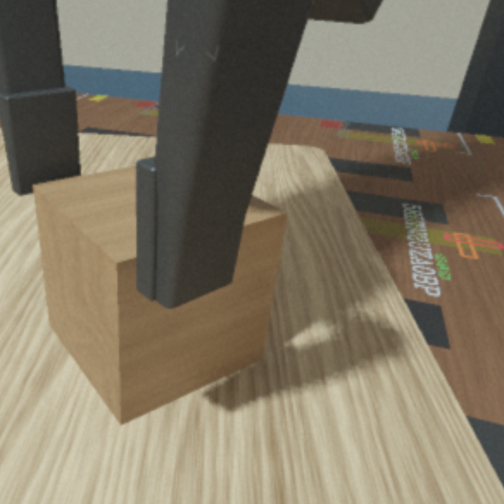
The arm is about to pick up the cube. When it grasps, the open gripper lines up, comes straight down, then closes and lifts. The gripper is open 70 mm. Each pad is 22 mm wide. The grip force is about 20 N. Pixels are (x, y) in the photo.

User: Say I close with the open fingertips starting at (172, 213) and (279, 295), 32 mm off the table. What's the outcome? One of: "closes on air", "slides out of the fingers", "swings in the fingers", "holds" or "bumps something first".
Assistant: holds
